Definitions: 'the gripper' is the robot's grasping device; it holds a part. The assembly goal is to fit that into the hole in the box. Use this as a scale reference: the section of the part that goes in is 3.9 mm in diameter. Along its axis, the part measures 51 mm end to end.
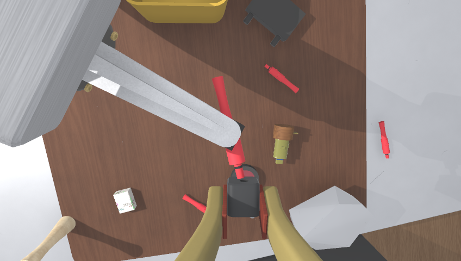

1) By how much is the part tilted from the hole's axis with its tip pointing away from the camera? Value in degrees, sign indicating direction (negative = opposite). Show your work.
If it were straight, the part would be seen about 77° from end-on
It's seen about 77° from end-on
Its back end leans 77 - 77 = 0°
Answer: 0
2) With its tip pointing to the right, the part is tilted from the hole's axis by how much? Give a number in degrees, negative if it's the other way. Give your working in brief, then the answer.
Tip at (240, 177)
50 mm back along its center line: (217, 80)
If it were straight, that would be at (241, 77)
The difference has a component of 23.3 px to the left
At about 2.03 px/mm, that's 23.3 / 2.03 = 11.5 mm
Its back end leans asin(11.5 / 50) = 13° that way, so its tip points to the right
Answer: 13
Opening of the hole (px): (244, 180)
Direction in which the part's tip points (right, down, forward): [0.23, 0.97, 0.05]
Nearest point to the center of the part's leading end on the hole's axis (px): (244, 178)
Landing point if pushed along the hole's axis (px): (240, 179)
